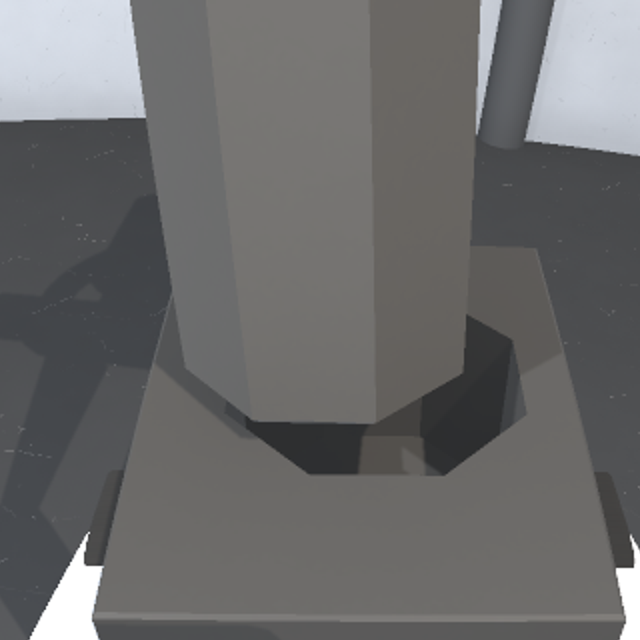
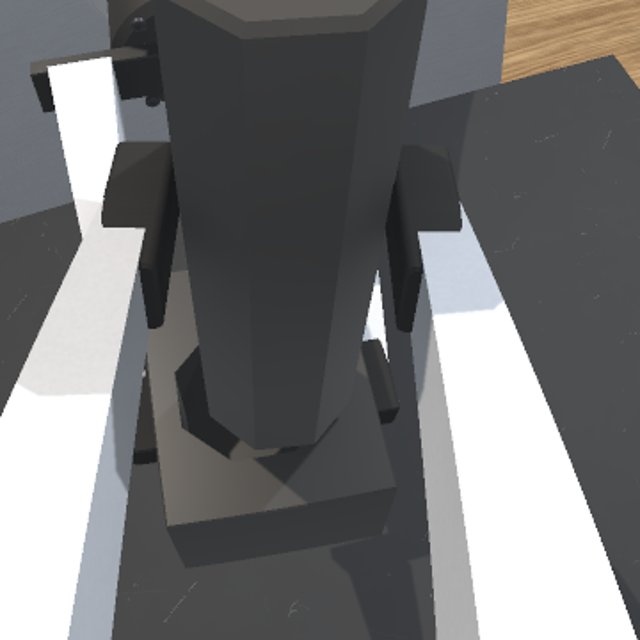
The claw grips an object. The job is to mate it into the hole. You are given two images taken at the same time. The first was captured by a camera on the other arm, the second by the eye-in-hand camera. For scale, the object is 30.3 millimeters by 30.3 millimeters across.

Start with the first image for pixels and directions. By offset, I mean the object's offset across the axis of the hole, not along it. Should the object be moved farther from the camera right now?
No
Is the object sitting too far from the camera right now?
Yes
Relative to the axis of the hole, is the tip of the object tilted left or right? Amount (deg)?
Right, 1 degree
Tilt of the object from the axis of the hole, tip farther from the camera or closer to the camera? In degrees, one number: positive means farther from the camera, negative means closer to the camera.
-2
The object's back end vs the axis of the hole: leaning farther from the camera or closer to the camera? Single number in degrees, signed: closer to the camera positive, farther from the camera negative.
-2
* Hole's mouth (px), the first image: [375, 373]
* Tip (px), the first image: [327, 344]
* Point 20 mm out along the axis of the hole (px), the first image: [378, 220]
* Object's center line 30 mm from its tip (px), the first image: [315, 96]
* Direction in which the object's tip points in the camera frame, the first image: [0.02, 0.68, 0.74]
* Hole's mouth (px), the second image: [251, 388]
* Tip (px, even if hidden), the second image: [276, 385]
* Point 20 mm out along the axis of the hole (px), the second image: [247, 345]
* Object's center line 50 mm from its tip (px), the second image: [279, 262]
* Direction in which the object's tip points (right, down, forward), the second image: [0.00, 0.60, 0.80]
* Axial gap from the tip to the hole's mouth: 3 mm
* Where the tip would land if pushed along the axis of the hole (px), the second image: [276, 390]
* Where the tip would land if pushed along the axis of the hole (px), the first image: [328, 364]
